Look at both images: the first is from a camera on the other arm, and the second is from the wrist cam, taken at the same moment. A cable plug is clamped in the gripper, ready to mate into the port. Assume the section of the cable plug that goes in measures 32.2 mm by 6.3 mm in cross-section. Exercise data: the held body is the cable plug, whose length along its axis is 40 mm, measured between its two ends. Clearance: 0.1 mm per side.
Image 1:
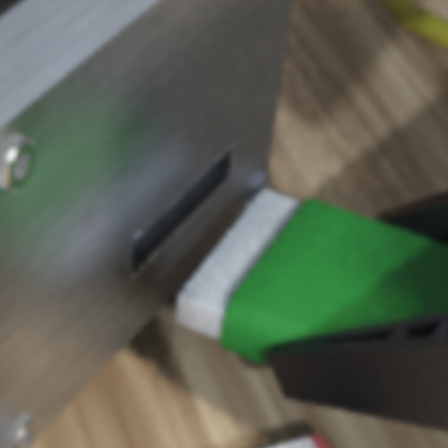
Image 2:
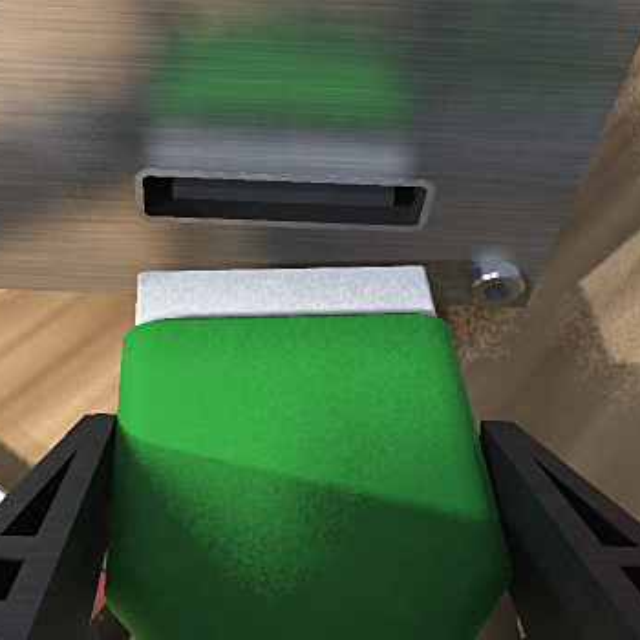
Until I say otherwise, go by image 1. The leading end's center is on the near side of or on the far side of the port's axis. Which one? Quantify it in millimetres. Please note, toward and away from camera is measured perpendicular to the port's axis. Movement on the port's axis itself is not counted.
Far side, 3.8 mm
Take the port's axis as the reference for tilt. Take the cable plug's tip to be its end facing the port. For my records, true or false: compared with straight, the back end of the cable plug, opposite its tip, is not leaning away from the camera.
False
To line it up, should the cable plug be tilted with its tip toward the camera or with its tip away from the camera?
Tilt it 3° with its tip away from the camera.
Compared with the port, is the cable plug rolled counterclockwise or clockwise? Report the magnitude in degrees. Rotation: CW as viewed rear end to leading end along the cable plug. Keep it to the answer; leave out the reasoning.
Counterclockwise, 2°
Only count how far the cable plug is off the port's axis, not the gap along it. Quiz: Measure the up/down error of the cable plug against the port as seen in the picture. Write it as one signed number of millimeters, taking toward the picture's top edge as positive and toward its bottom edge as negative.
-4.4 mm
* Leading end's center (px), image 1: [220, 253]
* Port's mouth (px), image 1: [183, 209]
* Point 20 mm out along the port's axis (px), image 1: [290, 252]
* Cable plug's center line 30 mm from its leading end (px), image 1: [387, 316]
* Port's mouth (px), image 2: [283, 201]
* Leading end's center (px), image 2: [281, 285]
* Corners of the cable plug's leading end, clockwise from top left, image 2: [137, 270], [425, 264], [417, 299], [141, 305]
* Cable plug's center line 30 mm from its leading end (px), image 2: [304, 542]
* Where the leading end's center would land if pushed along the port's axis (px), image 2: [280, 236]
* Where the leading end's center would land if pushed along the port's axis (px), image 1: [181, 237]
